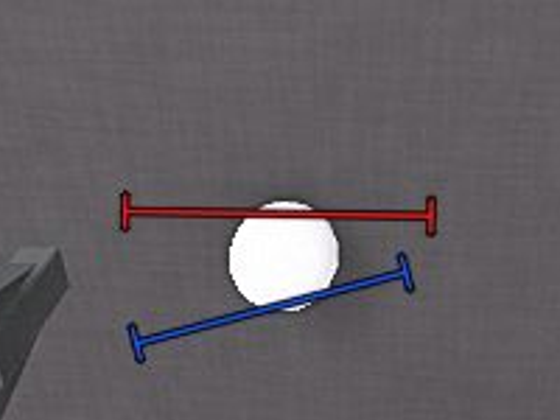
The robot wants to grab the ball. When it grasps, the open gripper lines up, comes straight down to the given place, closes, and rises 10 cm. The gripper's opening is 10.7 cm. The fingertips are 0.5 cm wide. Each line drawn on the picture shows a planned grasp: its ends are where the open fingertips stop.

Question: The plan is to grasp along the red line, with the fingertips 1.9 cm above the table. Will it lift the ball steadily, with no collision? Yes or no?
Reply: No
